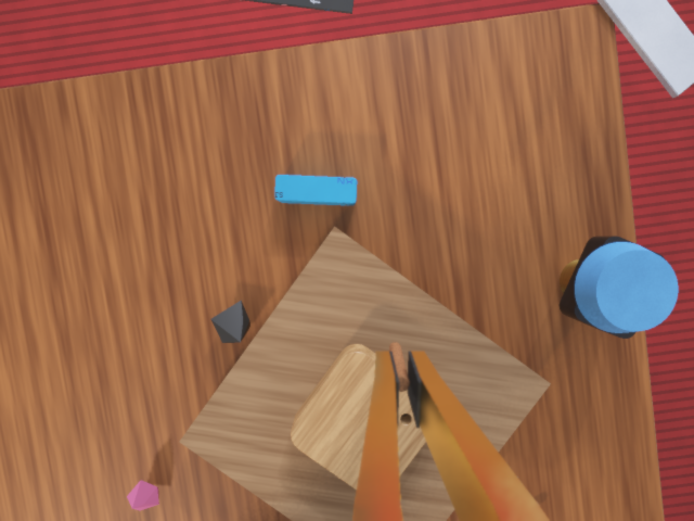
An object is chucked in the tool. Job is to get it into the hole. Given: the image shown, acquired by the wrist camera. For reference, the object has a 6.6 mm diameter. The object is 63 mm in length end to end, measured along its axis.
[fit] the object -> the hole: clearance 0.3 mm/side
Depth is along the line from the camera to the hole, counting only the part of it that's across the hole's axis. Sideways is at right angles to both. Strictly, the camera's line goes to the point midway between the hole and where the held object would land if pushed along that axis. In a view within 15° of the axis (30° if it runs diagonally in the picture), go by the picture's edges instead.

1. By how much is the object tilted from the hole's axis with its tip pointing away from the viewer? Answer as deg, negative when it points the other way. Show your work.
Tip at (395,347)
50 mm back along its center line: (399,374)
If it were straight, that would be at (408,377)
The difference has a component of 5.5 px toward the viewer
At about 2.24 px/mm, that's 5.5 / 2.24 = 2.5 mm
Its back end leans asin(2.5 / 50) = 3° that way, so its tip points away from the viewer
So: 3

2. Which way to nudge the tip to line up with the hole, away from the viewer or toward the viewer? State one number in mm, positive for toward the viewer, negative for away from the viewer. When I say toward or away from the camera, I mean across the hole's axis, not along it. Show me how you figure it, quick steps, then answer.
Tip at (395,347), hole at (406,419)
Gap along the axis ≈ 27.5 mm
Pushed straight in, it lands at (390,336)
Its miss has a component of 83.7 px toward the viewer
Scale that way ≈ 1.57 px/mm
Offset = 83.7 / 1.57 = 53.3 mm
So: -53.3

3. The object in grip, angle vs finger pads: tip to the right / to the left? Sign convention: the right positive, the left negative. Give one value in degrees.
4

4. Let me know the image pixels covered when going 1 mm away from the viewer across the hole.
1.6

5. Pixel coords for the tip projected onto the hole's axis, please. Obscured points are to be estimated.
(412,440)
